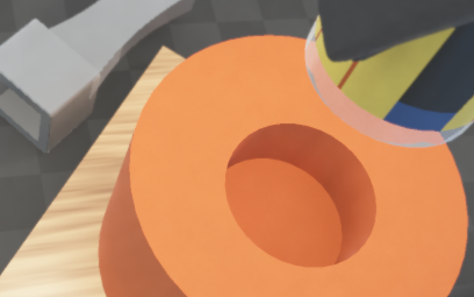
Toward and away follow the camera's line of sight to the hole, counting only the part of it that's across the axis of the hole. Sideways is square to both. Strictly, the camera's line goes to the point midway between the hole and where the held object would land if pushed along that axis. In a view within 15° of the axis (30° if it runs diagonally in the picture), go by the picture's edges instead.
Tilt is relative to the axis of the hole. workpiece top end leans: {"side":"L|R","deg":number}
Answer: {"side":"L","deg":4}
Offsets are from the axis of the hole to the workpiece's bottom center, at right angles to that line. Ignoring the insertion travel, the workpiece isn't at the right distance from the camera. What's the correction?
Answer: Bring it closer to the camera.
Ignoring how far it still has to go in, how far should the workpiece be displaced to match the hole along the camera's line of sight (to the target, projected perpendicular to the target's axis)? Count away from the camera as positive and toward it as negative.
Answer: -3.8 mm
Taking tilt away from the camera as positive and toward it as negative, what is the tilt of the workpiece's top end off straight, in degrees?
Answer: +3°
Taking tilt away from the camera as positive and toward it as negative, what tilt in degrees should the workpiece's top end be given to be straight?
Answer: -3°
